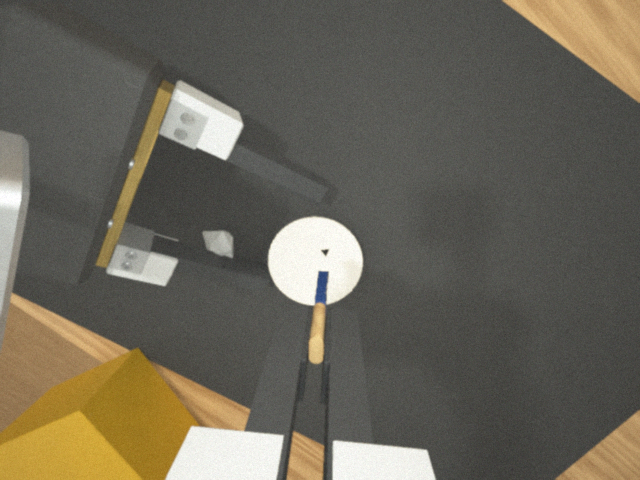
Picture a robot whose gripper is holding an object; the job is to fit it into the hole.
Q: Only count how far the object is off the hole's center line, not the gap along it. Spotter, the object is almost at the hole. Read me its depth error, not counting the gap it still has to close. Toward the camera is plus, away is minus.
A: +3 mm
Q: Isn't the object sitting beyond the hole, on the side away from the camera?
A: No
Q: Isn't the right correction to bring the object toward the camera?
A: No
